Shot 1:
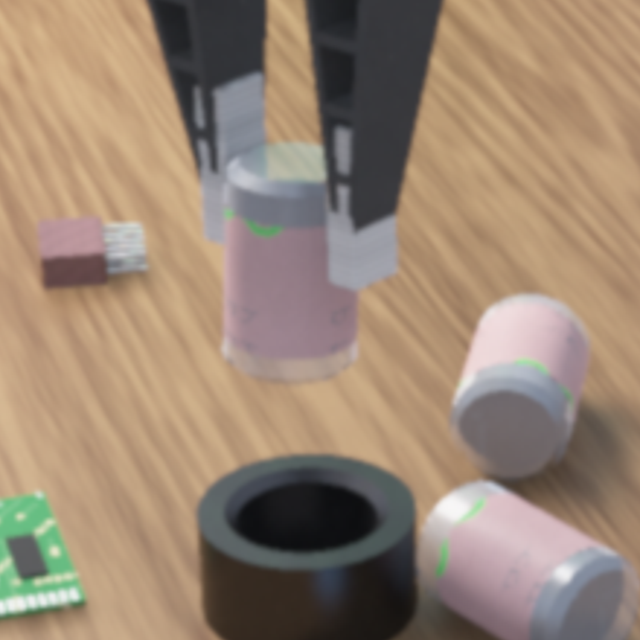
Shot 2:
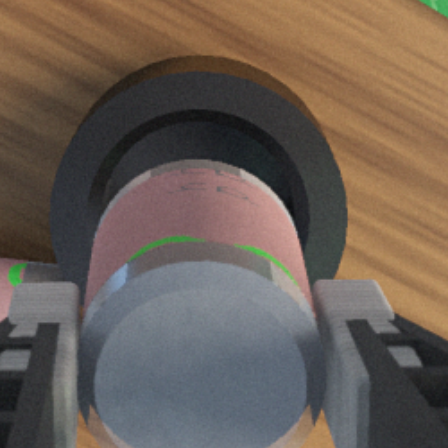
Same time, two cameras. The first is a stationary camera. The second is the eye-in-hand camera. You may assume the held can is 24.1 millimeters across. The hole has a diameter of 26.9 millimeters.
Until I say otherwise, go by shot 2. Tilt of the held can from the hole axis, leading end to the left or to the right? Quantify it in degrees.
Left, 1°
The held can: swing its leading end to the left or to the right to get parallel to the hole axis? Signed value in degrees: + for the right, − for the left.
+1
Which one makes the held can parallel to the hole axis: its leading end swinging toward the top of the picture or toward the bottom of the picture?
Down
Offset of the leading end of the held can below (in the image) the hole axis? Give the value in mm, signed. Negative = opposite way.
-2.9
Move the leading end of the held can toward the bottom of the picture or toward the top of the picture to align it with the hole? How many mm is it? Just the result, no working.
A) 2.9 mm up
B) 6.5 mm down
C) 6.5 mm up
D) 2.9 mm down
D
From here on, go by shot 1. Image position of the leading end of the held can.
x=289, y=362
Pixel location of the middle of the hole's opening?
x=306, y=509
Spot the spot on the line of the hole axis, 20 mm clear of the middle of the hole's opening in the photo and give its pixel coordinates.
x=303, y=417
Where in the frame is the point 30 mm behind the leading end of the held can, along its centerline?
x=293, y=207
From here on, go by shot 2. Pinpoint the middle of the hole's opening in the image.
x=197, y=219
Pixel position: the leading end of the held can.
x=195, y=253
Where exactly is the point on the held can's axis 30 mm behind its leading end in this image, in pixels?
x=198, y=352
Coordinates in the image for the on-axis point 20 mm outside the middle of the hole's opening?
x=195, y=252
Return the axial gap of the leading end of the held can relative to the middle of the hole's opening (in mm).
32.7 mm
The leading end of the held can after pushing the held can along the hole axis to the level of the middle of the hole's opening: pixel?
x=198, y=198
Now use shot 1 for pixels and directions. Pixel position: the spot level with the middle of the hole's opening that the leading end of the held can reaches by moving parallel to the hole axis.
x=295, y=515
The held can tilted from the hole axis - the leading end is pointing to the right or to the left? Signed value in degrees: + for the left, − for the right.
+3
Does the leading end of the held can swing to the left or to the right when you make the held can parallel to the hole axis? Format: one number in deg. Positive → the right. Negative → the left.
+3
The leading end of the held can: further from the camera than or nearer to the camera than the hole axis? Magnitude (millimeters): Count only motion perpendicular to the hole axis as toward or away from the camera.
Nearer, 2.0 mm
